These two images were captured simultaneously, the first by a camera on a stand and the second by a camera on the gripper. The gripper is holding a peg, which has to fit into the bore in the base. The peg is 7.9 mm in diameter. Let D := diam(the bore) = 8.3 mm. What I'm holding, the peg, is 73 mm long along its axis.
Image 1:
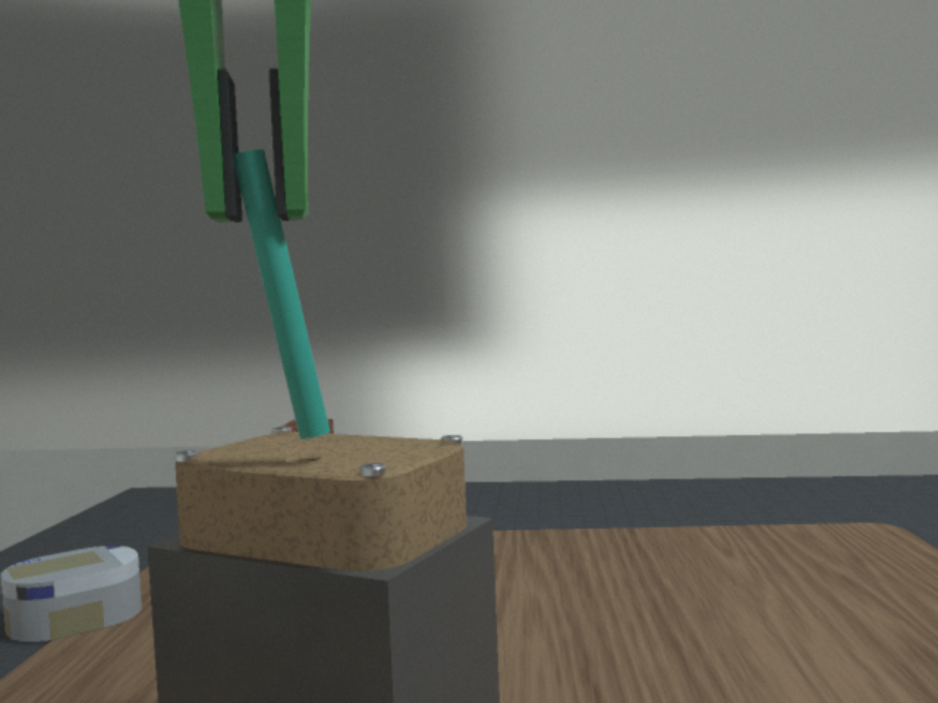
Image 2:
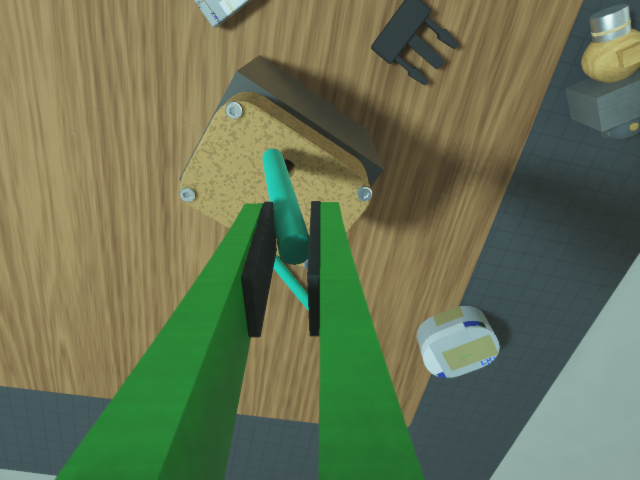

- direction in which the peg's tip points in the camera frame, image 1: [0.21, 0.97, 0.10]
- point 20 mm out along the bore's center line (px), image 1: [299, 384]
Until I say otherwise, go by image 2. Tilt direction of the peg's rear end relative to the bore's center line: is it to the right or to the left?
right
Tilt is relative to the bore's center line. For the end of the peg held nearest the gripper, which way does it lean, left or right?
right
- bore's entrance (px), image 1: [303, 459]
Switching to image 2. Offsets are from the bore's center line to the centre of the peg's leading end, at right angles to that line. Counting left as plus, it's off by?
5.7 mm
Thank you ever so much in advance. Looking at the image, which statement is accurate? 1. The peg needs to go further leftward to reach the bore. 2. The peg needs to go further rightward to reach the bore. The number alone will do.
2
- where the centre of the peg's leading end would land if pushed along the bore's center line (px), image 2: [274, 152]
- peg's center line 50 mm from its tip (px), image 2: [285, 210]
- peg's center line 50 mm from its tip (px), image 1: [269, 243]
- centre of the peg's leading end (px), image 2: [272, 158]
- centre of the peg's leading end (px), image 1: [315, 434]
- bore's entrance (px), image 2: [284, 169]
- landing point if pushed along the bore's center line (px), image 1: [316, 463]
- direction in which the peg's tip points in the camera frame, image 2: [-0.17, -0.46, 0.87]
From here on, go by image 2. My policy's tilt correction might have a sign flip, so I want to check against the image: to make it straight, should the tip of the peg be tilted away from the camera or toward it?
The tip should be tilted toward the camera.
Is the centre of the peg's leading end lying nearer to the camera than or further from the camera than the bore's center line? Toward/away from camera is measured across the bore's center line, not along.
nearer
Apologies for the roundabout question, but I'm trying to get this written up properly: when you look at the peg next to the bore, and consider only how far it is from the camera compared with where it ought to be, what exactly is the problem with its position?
It's too close to the camera
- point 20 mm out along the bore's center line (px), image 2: [280, 187]
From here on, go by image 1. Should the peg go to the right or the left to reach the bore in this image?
The left
